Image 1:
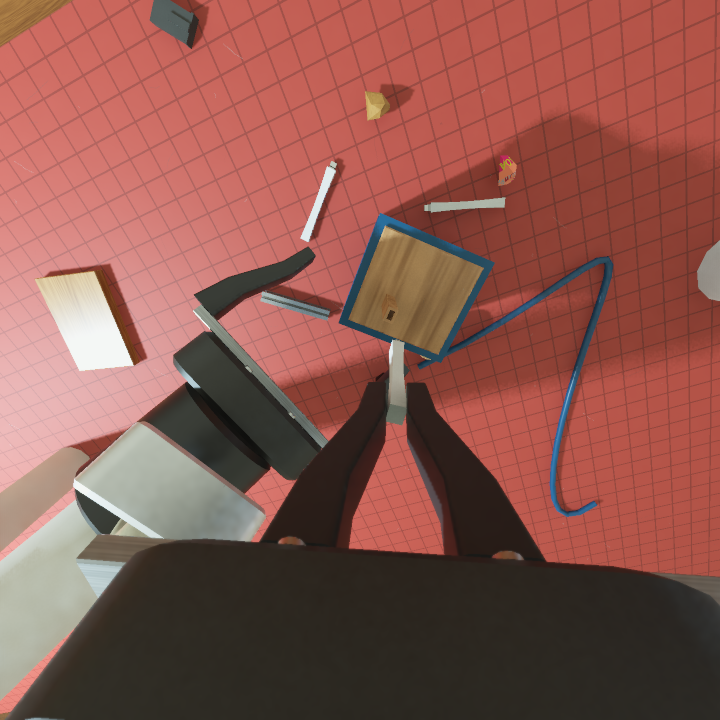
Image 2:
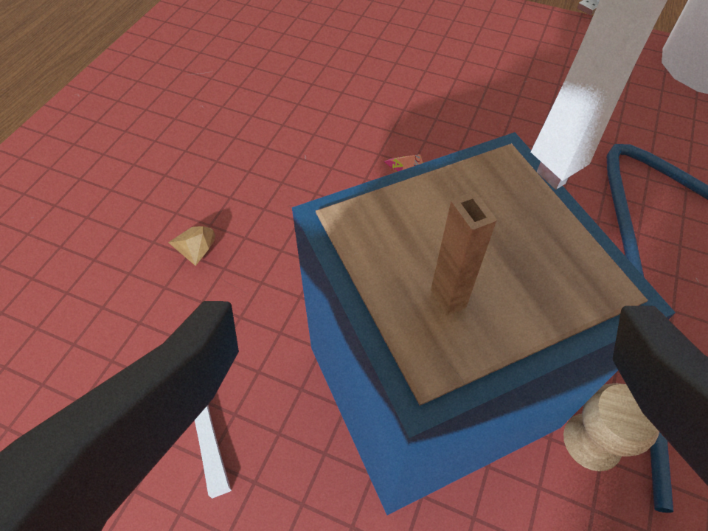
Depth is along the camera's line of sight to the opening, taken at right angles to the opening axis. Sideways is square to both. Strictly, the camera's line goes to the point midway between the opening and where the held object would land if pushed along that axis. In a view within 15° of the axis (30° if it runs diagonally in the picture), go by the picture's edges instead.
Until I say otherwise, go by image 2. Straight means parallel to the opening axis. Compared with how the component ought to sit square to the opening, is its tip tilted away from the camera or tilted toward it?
Away from the camera
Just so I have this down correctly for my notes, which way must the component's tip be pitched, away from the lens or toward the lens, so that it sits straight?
Toward
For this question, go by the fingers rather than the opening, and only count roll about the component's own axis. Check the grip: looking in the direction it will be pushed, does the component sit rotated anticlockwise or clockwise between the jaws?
It sits rotated clockwise between the jaws.
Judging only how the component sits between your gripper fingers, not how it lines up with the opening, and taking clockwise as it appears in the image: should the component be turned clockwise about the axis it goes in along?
No
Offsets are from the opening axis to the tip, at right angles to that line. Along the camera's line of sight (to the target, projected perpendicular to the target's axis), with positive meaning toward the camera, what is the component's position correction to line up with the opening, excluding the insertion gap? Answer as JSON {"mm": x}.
{"mm": -1.5}
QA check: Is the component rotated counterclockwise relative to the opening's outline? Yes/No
Yes
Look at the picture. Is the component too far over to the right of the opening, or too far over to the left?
right
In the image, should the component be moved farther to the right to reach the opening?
No
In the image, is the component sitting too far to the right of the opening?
Yes
